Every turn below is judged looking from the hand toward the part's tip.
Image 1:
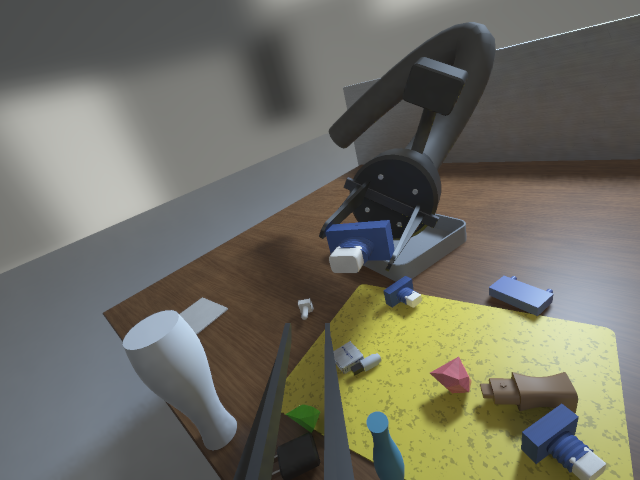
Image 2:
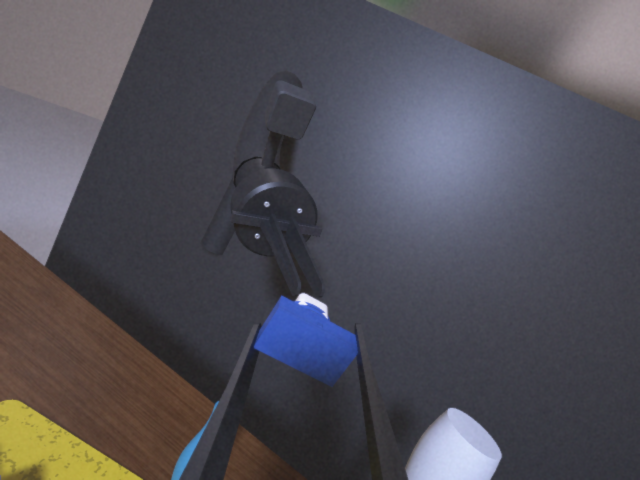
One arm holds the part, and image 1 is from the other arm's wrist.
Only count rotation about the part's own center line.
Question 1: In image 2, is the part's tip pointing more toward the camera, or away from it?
Away

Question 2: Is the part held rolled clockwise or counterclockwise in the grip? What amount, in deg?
Clockwise, 32°
